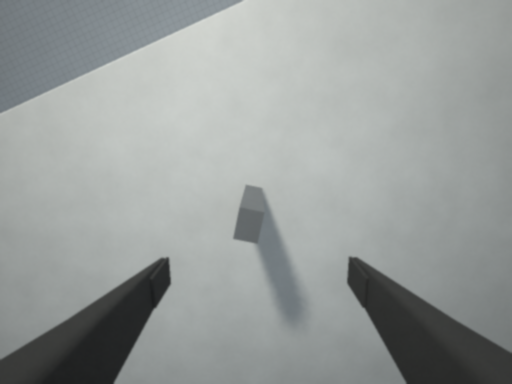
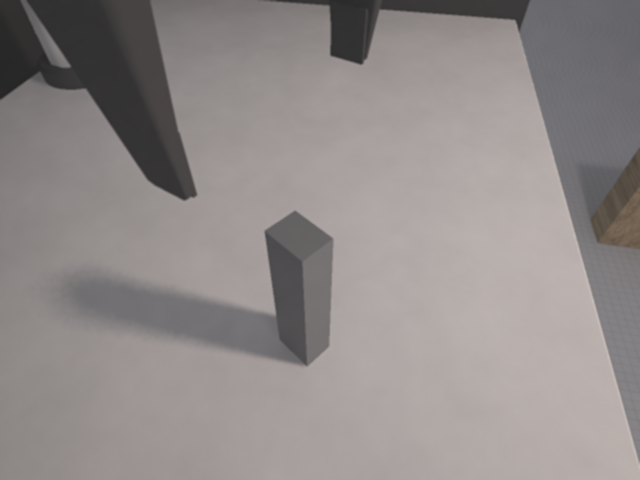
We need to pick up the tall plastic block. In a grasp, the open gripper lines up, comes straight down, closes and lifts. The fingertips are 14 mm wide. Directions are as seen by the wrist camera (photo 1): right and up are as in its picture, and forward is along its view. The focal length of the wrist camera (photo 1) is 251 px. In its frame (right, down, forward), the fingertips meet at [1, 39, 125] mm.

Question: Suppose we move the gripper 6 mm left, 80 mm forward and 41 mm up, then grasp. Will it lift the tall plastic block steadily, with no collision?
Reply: No.

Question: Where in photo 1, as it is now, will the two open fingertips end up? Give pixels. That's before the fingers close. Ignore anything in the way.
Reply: [196, 189] and [303, 188]
